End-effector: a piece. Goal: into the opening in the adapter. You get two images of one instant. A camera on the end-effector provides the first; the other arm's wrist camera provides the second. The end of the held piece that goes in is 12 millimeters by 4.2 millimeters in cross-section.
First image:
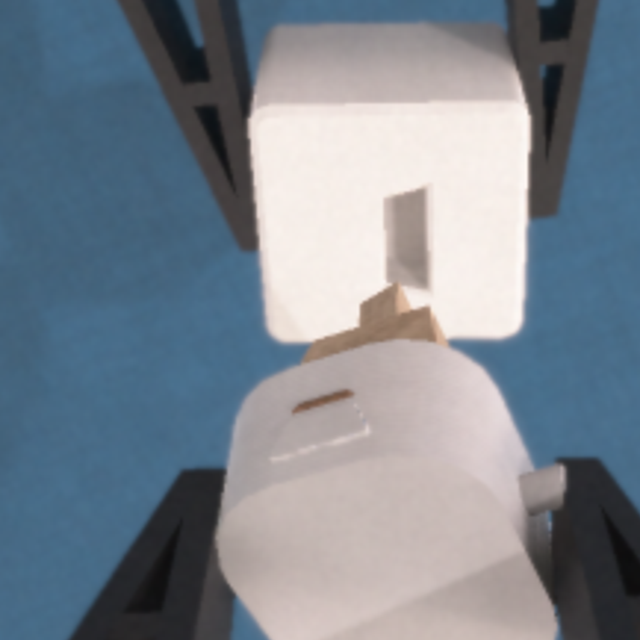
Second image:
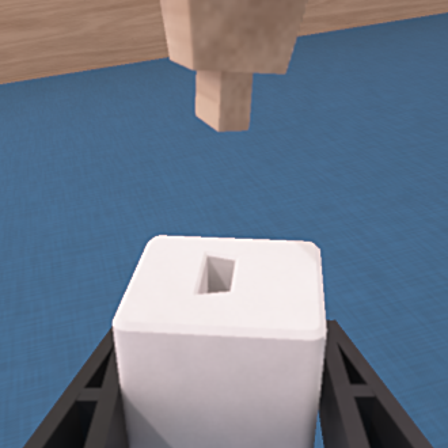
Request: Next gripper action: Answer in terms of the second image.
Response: Swing the piece's rear end 3.5 deg left and 6.6 deg closer to the camera, pivoting on its tip. Twist it 21.1 deg clockwise, as seen from its rear end. Move the piece 0.8 mm left and 2.4 mm farther from the camera. Then slide it straight in.
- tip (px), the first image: (401, 333)
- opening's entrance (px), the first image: (406, 242)
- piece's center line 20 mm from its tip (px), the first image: (395, 479)
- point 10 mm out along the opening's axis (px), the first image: (409, 286)
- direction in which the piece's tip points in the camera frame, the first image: [0.00, -0.69, 0.73]
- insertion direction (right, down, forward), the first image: [-0.05, -0.59, 0.80]
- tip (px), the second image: (221, 123)
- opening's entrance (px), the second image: (217, 272)
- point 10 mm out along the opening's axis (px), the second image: (216, 211)
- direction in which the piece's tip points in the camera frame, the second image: [-0.06, 0.89, 0.45]
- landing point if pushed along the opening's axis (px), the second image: (223, 280)
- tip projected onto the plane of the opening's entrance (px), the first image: (396, 223)
